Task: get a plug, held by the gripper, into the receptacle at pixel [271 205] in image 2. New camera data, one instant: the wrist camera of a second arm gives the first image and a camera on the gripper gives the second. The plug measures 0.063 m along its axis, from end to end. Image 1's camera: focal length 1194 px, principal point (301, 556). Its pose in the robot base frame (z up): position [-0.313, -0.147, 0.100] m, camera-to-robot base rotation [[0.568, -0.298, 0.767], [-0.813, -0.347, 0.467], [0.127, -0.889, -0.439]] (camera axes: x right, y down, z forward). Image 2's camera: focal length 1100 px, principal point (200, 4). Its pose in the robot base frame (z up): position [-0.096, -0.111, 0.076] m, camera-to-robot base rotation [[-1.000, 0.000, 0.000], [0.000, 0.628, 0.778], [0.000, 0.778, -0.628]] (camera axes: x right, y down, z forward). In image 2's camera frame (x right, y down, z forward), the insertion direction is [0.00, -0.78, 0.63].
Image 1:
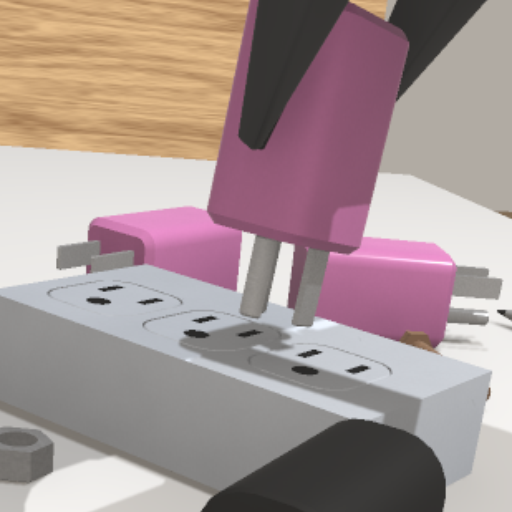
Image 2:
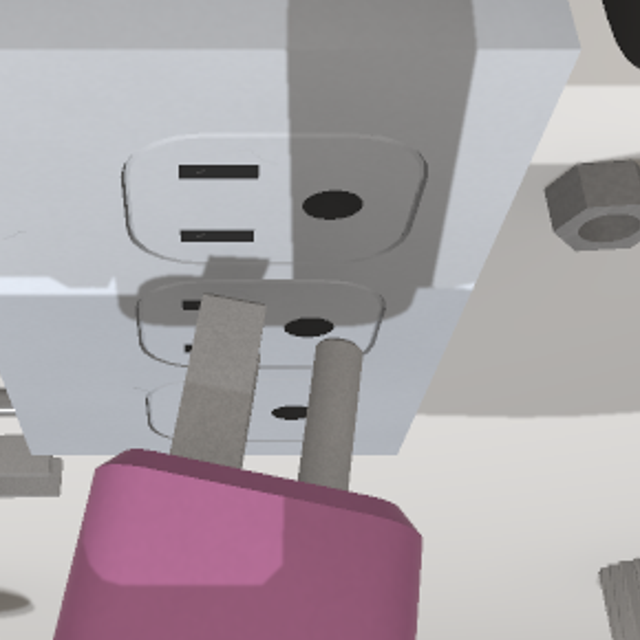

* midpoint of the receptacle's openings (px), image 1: (320, 365)
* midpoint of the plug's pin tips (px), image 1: (264, 317)
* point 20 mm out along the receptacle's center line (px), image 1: (333, 272)
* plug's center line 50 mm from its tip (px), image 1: (319, 75)
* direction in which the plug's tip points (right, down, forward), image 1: [-0.23, 0.93, 0.28]
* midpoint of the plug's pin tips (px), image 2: (282, 334)
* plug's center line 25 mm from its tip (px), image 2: (240, 602)
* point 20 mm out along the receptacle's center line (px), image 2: (281, 416)
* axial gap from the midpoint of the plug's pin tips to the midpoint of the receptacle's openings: 7 mm
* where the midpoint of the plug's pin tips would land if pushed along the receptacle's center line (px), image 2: (279, 271)
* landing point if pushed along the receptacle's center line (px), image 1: (261, 348)

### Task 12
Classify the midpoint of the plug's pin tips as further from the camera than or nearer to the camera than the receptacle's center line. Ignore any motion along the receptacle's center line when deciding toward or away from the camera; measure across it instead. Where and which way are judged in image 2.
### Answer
further

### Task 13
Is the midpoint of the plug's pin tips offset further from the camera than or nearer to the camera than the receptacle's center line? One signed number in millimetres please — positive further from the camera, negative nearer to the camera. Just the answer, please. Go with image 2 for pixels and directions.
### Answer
15

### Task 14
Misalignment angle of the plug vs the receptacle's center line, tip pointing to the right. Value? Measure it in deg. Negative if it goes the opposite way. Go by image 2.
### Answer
11.3

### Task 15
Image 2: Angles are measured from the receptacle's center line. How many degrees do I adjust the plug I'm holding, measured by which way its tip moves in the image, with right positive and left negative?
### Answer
-11.3°

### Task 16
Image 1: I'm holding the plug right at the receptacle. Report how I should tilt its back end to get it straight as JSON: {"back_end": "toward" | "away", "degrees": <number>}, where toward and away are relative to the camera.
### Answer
{"back_end": "toward", "degrees": 9.7}

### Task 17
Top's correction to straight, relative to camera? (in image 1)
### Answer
9.7° toward the camera.
